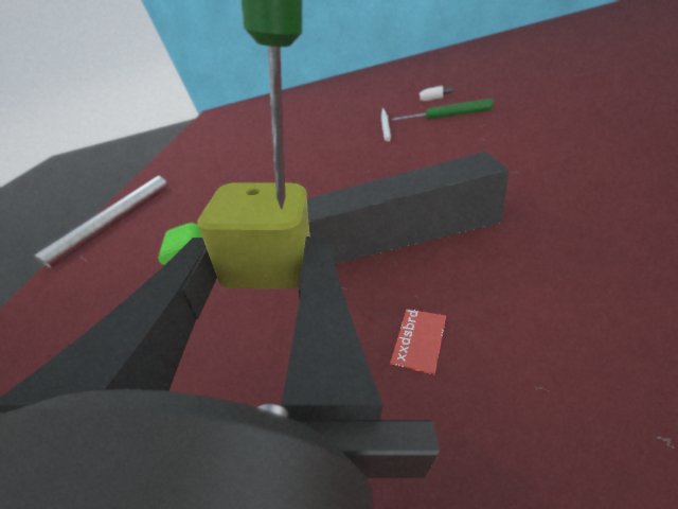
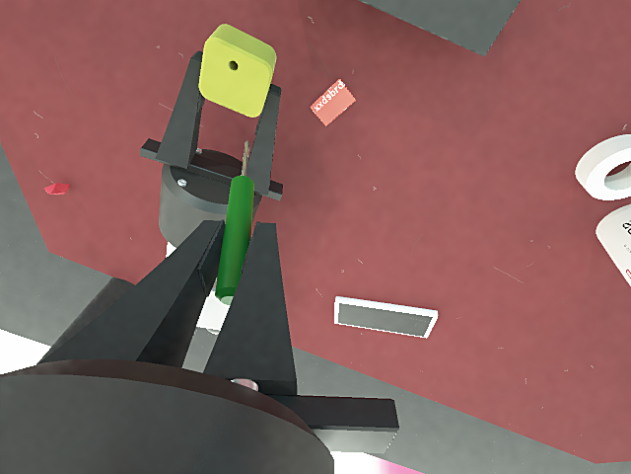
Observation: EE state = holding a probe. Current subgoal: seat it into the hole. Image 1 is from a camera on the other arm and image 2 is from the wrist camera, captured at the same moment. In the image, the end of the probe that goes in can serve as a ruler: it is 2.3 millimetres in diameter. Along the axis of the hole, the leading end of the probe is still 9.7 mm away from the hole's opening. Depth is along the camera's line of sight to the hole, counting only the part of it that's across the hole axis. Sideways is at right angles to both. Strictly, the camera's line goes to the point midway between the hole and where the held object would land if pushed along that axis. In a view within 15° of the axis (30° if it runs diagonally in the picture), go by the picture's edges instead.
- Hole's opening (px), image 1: [252, 191]
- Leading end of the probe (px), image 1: [281, 209]
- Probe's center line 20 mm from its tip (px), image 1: [277, 126]
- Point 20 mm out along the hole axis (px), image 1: [240, 130]
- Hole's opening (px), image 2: [233, 65]
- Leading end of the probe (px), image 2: [247, 140]
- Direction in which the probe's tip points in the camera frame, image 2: [-0.09, -0.77, 0.63]
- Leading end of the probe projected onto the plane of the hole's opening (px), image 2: [250, 131]
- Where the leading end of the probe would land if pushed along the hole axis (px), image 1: [285, 240]
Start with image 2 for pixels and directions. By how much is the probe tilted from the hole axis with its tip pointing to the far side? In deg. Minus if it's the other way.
0
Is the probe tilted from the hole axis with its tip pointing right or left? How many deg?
Left, 5 degrees
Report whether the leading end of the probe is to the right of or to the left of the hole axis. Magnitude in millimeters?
Right, 18 mm
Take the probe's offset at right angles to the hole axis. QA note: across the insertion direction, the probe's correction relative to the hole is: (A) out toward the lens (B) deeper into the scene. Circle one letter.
A
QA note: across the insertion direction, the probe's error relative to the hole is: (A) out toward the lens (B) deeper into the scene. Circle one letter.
B
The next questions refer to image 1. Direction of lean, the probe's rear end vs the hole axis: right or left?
Right
